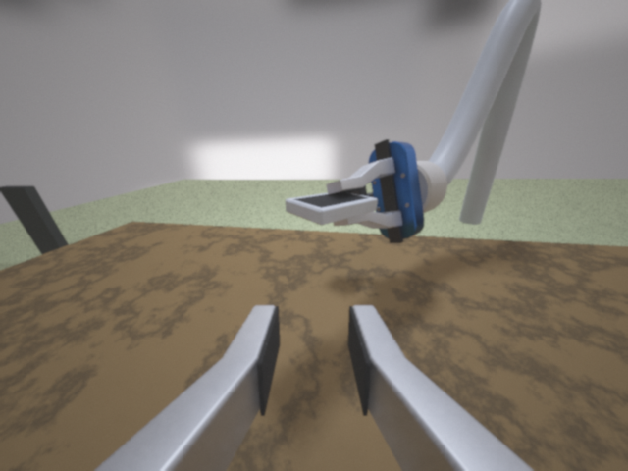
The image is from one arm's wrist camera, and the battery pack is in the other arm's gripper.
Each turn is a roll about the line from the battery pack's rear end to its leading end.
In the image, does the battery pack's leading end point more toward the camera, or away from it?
Toward
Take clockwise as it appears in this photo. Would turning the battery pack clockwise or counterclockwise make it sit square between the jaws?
Counterclockwise
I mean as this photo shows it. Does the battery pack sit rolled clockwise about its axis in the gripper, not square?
Yes
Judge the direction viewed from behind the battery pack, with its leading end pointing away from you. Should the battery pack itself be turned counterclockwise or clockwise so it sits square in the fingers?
Clockwise
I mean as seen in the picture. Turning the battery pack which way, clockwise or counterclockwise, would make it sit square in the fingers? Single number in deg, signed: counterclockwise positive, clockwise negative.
19
